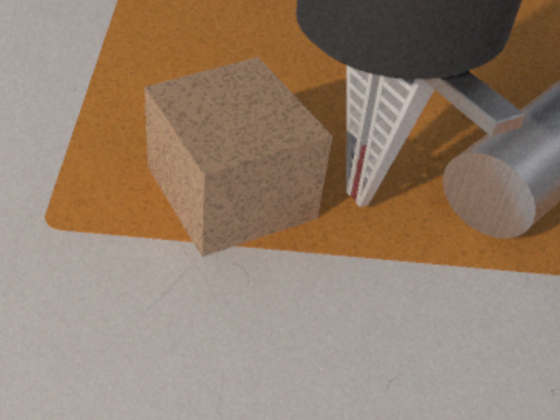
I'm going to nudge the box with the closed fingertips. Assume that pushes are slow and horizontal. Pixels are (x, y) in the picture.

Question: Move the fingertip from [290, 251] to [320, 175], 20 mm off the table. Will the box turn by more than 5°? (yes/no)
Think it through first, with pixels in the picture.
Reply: In the picture, it goes mostly up.
The center of mass is at [231, 152]. Projected to the push's height, it's at [230, 159].
The push's line passes right of the center of mass.
Pushing up, right of the center of mass, turns it counterclockwise.
Answer: yes
